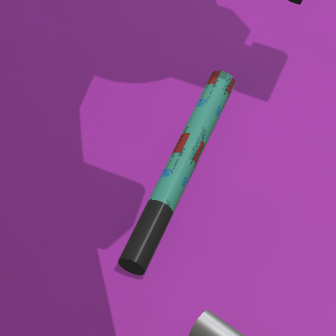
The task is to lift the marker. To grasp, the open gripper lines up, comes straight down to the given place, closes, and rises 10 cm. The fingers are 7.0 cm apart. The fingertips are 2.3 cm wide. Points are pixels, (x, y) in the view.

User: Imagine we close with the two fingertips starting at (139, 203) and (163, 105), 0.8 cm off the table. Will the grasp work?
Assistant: No.
